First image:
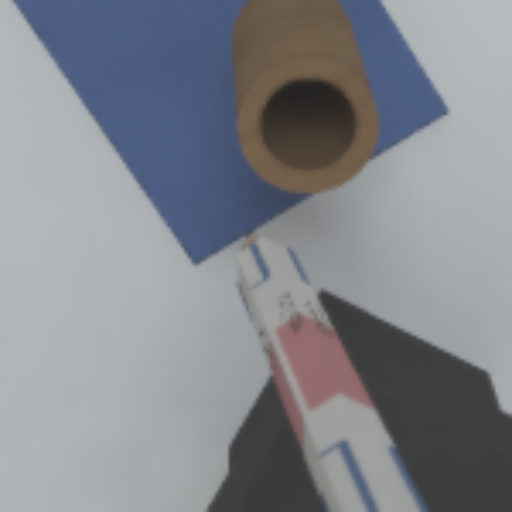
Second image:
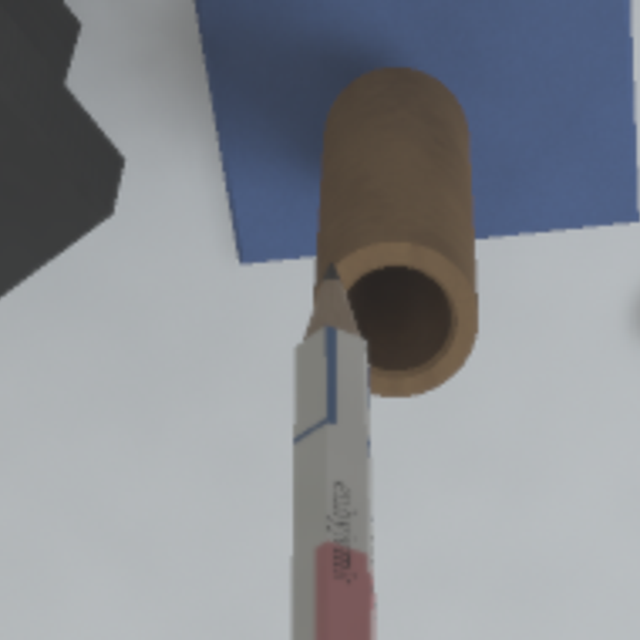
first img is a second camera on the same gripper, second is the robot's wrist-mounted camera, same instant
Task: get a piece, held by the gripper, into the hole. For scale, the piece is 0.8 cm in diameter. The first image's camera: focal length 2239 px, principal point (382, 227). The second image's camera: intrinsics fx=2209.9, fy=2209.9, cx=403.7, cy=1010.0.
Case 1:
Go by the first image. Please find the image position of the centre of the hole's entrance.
(308, 126)
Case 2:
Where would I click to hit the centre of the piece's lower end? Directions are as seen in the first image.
(249, 235)
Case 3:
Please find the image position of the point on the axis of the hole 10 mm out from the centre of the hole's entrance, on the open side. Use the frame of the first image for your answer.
(312, 146)
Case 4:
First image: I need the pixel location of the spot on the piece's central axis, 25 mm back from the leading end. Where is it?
(273, 286)
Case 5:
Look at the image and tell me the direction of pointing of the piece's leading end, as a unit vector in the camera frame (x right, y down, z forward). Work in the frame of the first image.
[-0.17, -0.24, 0.96]
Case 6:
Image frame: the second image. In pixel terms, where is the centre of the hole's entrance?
(395, 321)
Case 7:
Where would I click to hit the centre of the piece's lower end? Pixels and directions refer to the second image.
(331, 266)
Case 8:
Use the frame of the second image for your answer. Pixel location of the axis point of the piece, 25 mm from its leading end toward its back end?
(332, 408)
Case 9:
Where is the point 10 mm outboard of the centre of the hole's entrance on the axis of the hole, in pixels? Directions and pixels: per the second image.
(395, 365)
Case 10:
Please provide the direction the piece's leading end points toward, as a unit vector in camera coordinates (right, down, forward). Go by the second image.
[-0.02, -0.77, 0.64]
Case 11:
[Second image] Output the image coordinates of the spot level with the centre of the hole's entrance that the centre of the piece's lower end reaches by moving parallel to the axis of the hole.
(334, 217)
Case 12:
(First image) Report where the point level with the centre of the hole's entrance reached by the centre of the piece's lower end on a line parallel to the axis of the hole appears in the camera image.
(247, 207)
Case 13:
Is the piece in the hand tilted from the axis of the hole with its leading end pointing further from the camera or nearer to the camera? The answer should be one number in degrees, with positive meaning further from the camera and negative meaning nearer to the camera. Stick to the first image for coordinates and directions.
3
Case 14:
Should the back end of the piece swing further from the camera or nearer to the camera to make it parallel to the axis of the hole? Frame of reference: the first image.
further
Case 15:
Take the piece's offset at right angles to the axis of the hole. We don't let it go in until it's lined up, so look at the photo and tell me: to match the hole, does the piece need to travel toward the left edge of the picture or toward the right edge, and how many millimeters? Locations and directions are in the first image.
Toward the right edge, 9.3 mm
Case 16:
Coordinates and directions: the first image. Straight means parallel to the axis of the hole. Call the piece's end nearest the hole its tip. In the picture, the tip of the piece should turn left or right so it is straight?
right
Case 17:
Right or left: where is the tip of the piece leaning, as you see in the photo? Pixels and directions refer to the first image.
left
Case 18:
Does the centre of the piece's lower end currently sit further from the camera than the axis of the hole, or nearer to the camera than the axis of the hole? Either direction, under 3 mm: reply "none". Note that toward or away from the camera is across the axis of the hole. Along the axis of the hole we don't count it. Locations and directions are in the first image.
further
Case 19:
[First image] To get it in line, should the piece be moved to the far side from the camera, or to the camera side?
To the camera side, 10.1 mm.
